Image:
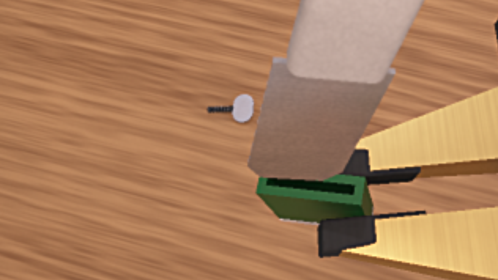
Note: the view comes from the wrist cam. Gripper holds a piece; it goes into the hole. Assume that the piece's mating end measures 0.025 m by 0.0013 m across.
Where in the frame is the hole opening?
[310, 185]

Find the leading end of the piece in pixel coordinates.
[291, 177]

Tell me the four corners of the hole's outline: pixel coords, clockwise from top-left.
[267, 175], [355, 184], [353, 195], [265, 185]

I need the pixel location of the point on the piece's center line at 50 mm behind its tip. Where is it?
[322, 97]

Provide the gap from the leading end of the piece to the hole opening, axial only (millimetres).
21.0 mm

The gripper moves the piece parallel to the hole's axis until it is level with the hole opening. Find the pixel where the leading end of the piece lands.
[302, 194]

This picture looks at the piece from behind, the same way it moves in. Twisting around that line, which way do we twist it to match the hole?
Clockwise.

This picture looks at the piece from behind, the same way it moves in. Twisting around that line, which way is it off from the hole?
Counterclockwise.

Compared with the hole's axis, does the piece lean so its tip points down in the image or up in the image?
Down

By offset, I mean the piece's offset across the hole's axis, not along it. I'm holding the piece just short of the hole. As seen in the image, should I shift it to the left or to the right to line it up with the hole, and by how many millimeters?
To the right, 2.1 mm

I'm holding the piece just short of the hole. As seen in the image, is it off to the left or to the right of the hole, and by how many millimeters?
To the left, 2.1 mm

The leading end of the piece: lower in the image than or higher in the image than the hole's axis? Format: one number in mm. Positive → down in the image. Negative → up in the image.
2.8

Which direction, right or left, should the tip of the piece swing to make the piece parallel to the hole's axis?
Right
